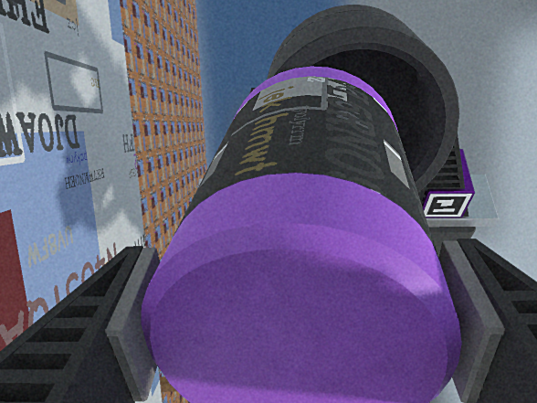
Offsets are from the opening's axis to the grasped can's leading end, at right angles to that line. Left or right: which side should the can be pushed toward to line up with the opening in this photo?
right
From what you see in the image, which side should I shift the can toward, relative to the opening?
The right
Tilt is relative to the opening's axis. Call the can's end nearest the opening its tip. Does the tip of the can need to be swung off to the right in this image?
No.
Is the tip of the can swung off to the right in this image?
Yes.
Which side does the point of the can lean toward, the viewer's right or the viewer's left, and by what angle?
The viewer's right, 3°
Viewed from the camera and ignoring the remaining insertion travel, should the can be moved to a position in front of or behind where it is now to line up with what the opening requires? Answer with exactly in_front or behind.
behind
